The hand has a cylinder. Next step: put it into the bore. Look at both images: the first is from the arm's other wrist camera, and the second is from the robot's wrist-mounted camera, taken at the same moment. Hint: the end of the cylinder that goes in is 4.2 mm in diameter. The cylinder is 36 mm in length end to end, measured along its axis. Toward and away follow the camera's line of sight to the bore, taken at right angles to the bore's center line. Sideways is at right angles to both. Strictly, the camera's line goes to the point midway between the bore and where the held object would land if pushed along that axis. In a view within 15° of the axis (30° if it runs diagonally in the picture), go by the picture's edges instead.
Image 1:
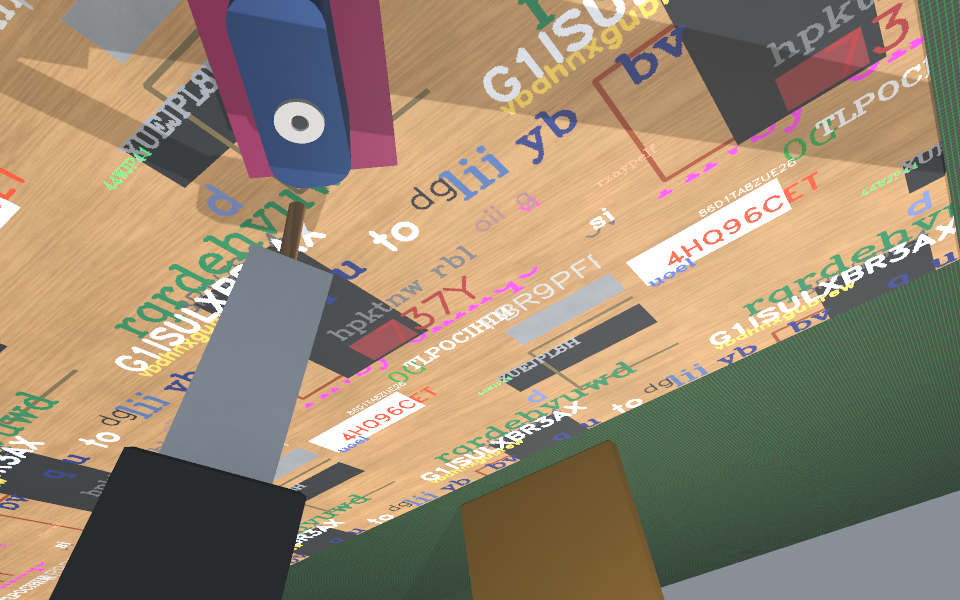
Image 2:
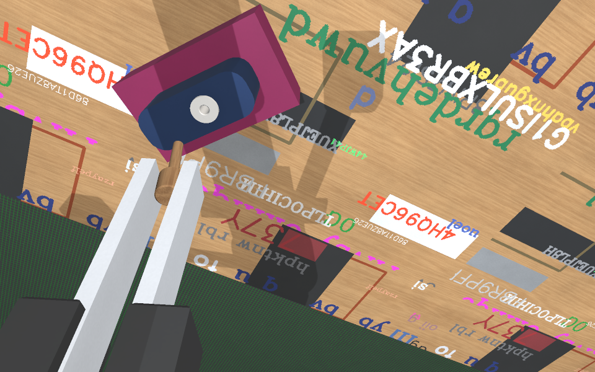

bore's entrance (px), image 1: [299, 123]
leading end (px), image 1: [297, 205]
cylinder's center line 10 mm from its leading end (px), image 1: [291, 236]
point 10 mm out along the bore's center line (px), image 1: [298, 144]
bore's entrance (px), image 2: [204, 110]
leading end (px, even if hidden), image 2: [178, 144]
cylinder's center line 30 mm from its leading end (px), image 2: [170, 186]
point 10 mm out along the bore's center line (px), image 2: [199, 118]
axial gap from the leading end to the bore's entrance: 38.3 mm
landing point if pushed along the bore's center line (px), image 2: [199, 109]
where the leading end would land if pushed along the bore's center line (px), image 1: [301, 116]

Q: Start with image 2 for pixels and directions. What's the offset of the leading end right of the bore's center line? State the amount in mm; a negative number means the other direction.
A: -2.1

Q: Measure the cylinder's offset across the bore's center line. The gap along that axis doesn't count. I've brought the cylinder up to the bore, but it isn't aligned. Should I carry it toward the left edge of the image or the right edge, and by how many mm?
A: The right edge, 2.1 mm

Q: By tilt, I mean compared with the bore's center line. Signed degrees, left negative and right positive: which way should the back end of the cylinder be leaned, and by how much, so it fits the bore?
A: -10°

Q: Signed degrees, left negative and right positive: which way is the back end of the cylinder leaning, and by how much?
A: +10°
